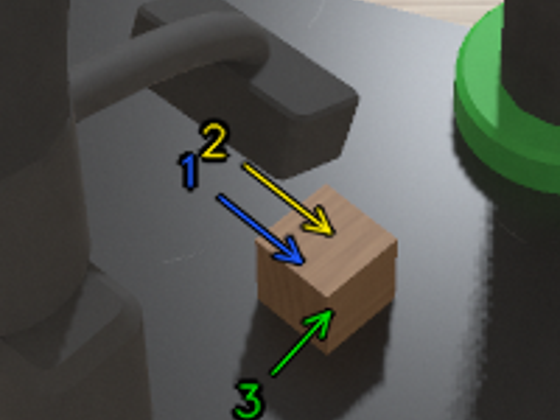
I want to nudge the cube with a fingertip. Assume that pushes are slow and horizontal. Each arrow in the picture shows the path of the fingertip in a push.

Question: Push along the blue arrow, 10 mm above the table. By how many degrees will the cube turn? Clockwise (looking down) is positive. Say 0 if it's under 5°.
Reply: 0
